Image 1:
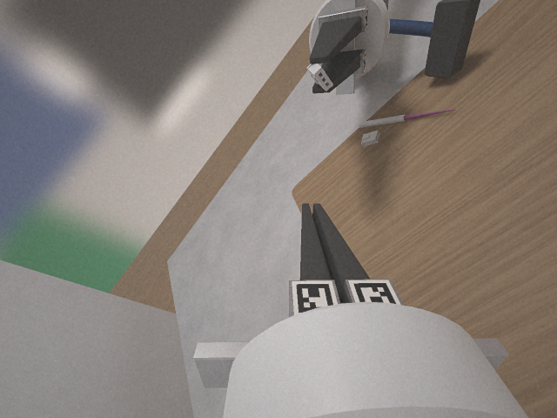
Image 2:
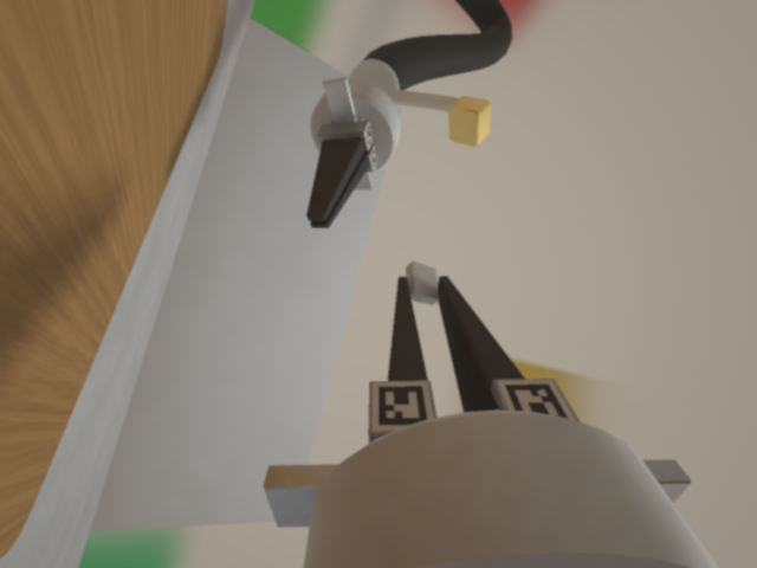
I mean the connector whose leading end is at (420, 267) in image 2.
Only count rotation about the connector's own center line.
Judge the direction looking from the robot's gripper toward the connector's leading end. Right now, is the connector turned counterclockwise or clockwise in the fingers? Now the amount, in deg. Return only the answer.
31° clockwise

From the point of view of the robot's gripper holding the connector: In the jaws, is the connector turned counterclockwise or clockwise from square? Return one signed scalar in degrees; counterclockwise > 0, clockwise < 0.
-31
